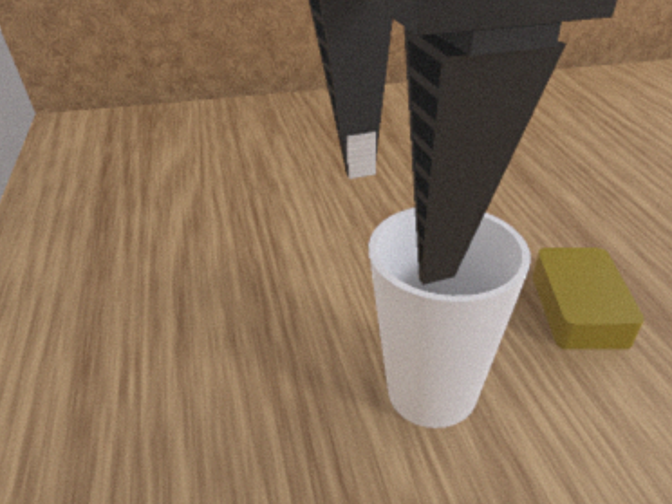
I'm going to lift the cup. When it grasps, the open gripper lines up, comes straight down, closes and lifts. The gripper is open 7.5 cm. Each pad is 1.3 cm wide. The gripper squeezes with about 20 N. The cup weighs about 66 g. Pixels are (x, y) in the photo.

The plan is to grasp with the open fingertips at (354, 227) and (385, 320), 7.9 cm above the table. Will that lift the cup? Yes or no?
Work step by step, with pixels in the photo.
Way in: a finger hits the cup at (401, 283).
Answer: No
